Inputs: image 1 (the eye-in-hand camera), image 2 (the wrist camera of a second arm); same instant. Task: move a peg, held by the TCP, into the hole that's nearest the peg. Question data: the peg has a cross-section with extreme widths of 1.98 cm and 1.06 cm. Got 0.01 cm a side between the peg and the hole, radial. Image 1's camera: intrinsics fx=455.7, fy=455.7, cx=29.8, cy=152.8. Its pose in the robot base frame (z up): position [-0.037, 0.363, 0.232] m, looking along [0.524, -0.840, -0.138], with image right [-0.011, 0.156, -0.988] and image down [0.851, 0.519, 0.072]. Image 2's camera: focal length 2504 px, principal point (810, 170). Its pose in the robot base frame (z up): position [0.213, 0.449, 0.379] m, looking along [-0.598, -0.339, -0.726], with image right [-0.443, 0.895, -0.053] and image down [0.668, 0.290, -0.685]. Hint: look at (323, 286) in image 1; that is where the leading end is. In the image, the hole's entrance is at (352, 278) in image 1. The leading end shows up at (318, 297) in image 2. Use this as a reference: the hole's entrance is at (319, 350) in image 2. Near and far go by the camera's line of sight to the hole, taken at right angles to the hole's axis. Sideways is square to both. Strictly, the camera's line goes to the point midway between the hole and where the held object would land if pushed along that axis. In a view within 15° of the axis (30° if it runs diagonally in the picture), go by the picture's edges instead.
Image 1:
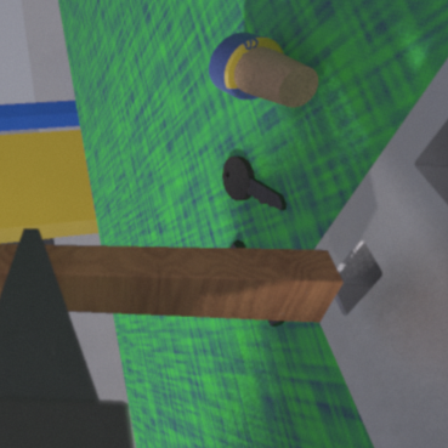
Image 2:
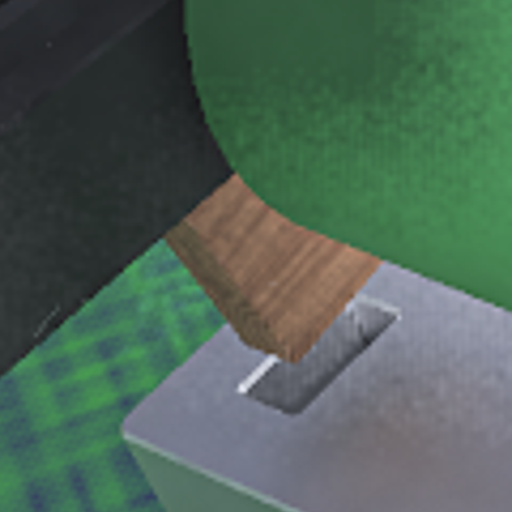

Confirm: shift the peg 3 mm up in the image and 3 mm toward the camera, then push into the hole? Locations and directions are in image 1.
Not yet. That move goes the wrong way. Swing the peg's rear end 3° up in the image and 7° toward the camera, pivoting on its leading end. Move the peg 3 mm up in the image and 3 mm away from the camera. Then guide it straight in.
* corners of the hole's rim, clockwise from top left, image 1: (361, 241), (381, 273), (344, 314), (328, 282)
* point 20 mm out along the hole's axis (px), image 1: (281, 272)
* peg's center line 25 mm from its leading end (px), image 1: (228, 283)
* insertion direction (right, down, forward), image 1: [1.00, 0.08, -0.04]
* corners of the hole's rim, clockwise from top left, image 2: (239, 390), (343, 291), (398, 312), (294, 413)
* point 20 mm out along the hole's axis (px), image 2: (262, 238)
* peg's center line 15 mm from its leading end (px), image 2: (262, 220)
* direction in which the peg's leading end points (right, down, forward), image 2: [0.33, 0.67, 0.66]
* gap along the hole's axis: 10 mm
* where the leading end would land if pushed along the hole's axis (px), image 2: (346, 355)
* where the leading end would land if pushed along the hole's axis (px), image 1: (362, 290)
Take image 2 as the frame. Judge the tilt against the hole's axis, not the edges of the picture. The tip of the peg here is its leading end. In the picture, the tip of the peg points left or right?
right
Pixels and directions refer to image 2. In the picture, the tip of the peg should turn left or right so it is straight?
left
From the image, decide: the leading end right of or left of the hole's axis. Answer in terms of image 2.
right
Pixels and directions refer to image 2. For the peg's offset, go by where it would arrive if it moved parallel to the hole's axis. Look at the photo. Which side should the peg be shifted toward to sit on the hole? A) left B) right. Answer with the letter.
A
